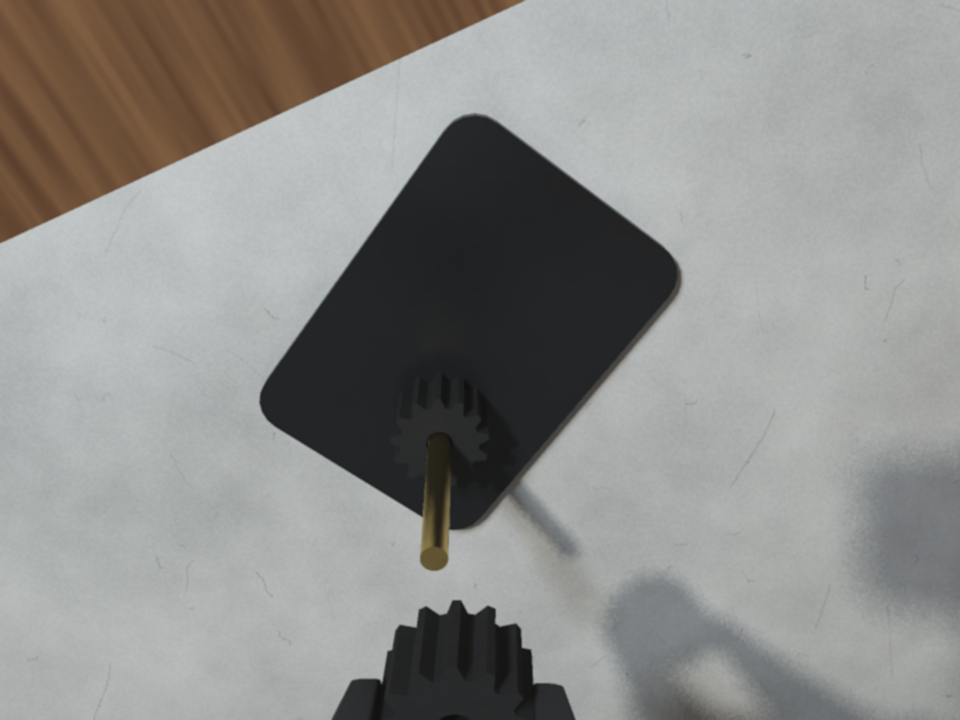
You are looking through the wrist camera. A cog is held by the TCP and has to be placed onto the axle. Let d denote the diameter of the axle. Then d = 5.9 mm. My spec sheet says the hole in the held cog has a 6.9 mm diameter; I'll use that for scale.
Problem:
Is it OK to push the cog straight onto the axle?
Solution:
No. Tilt the cog's back end 2° to the right, pivoting on its leading end. Shift the cog 5 mm to the left and 2 mm away from the viewer. Then guide it straight on.
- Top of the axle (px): (434, 559)
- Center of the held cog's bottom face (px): (459, 660)
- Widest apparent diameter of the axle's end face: 29 px
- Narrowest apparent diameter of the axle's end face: 24 px
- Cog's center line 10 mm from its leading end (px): (457, 701)
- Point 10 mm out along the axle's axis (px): (432, 588)
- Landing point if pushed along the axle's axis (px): (460, 549)
